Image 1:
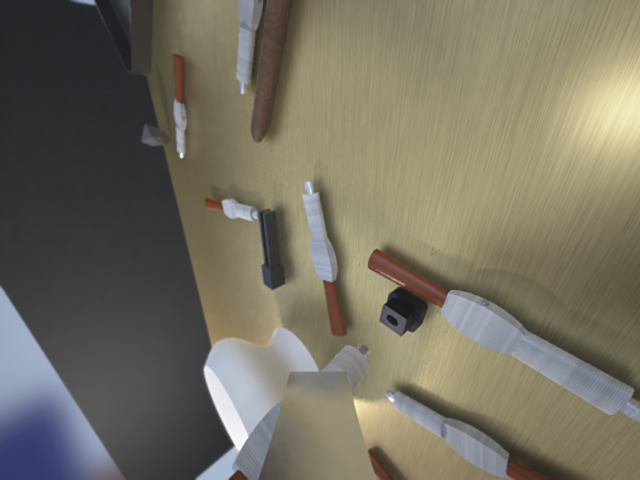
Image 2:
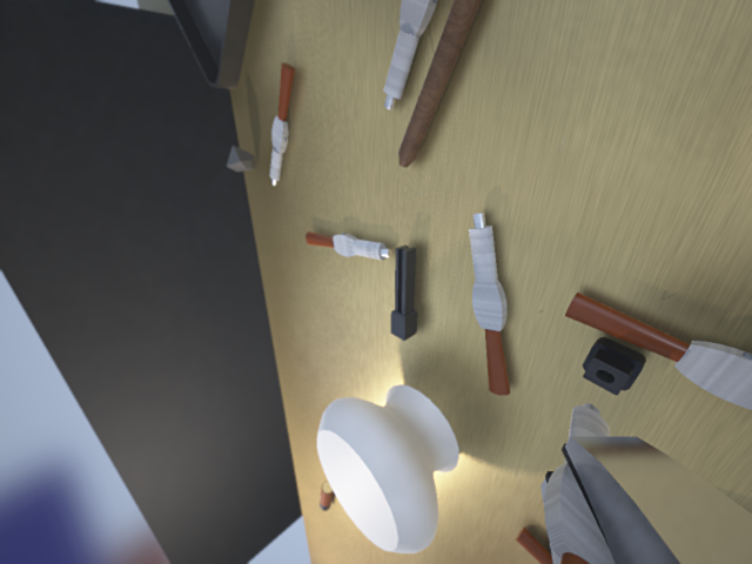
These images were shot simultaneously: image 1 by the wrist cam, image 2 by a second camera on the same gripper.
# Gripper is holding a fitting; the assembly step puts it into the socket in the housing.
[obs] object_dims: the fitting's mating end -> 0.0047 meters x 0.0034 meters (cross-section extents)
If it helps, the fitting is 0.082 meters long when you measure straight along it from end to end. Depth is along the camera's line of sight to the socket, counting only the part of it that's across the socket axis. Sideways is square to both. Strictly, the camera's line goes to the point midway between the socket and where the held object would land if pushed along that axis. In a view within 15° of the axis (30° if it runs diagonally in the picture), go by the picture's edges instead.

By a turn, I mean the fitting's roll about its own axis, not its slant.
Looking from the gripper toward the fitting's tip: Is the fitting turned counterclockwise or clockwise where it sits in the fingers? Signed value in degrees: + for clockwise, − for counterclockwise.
20
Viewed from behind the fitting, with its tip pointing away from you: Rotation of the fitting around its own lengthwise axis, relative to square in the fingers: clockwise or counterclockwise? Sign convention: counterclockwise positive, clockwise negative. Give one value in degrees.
-20
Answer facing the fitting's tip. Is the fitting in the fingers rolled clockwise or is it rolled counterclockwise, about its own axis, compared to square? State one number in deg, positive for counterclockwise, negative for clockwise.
20
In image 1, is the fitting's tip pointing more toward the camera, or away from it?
away
